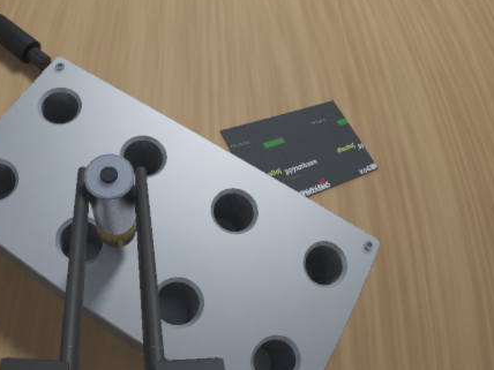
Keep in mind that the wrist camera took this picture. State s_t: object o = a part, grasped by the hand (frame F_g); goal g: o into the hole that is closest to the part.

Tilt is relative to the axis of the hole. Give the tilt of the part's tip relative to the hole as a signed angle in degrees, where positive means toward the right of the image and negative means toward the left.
+3°
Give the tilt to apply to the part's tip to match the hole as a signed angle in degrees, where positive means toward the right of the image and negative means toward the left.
-3°
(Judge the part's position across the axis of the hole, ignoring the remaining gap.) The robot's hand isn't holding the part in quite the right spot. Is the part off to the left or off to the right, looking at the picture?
It's off to the right.
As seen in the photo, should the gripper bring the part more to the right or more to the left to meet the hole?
It should bring it more to the left.
